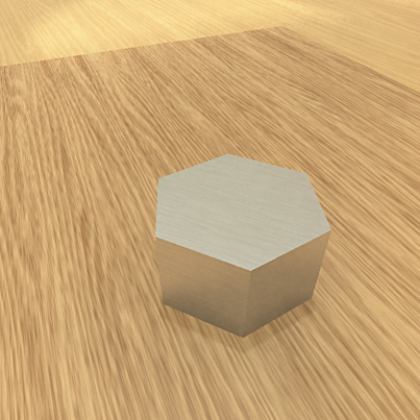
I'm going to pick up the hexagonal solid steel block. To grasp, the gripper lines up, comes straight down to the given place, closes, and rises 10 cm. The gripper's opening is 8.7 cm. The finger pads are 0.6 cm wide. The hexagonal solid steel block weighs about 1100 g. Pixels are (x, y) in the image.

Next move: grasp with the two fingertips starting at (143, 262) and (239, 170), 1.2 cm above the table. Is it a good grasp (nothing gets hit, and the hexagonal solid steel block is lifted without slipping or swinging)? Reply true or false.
false
